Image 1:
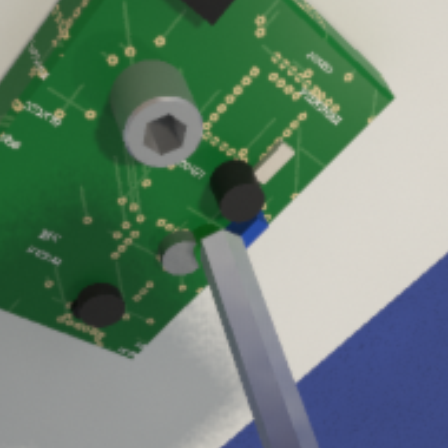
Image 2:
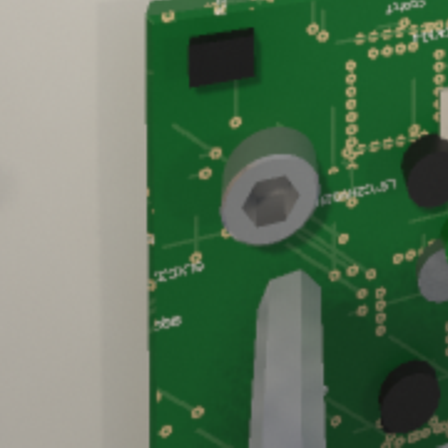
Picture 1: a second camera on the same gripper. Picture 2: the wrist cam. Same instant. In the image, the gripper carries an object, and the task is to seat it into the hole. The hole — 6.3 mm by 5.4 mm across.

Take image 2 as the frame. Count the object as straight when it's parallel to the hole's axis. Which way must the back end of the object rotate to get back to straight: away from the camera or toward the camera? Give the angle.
Toward the camera, 2°
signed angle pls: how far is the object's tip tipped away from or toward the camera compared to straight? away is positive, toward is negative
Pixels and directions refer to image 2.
-2°
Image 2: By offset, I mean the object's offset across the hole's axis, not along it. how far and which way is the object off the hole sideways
1.4 mm right
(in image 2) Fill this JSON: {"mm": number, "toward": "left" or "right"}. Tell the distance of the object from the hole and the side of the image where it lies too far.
{"mm": 1.4, "toward": "right"}
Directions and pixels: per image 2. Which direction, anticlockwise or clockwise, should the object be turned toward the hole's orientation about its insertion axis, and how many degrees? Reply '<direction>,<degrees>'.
clockwise,7
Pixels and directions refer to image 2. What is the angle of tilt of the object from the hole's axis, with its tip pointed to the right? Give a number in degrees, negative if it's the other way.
2
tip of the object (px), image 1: (220, 245)
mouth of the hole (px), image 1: (164, 135)
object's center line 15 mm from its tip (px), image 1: (252, 338)
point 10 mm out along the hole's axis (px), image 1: (186, 186)
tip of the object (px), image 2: (289, 296)
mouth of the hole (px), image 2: (271, 201)
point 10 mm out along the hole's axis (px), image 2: (272, 247)
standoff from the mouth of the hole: 20.3 mm
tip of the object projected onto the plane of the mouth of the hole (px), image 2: (284, 195)
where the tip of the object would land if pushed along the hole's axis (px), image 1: (175, 138)
